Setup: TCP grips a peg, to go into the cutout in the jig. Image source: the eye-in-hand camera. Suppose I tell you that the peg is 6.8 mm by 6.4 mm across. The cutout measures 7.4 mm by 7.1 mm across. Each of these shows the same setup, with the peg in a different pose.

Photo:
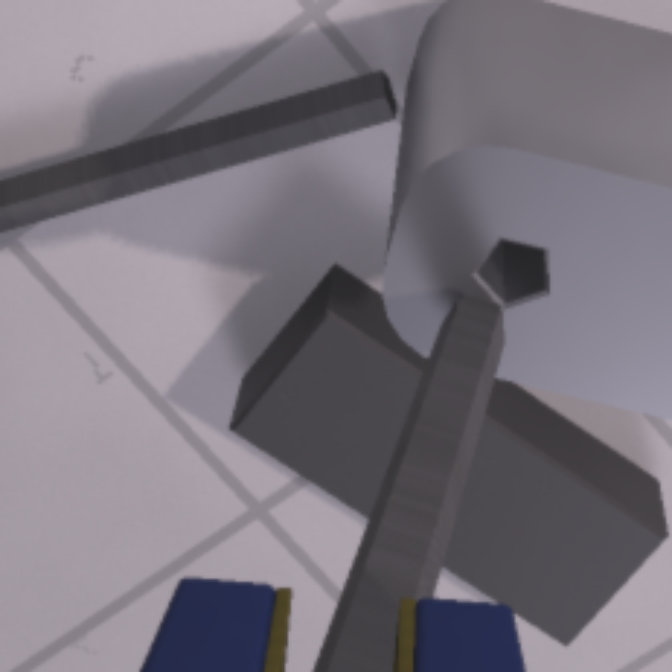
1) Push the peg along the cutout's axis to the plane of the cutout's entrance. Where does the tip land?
(475, 313)

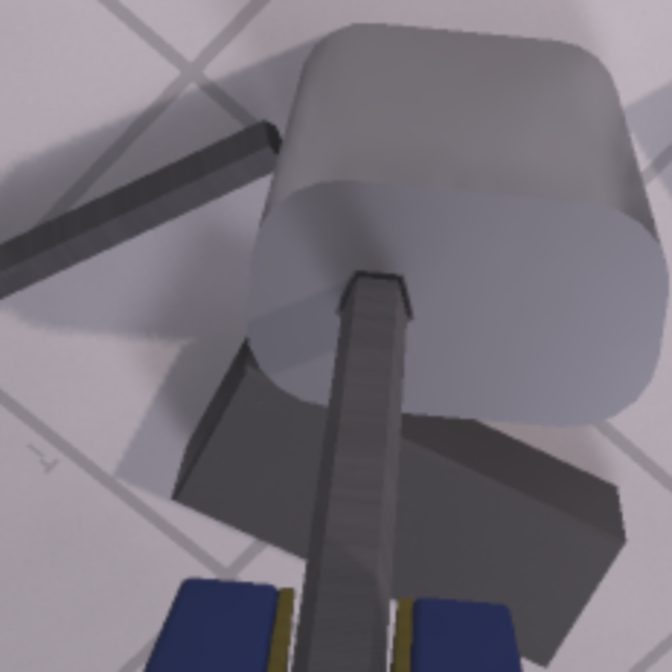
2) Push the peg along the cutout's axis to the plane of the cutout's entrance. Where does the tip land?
(375, 303)
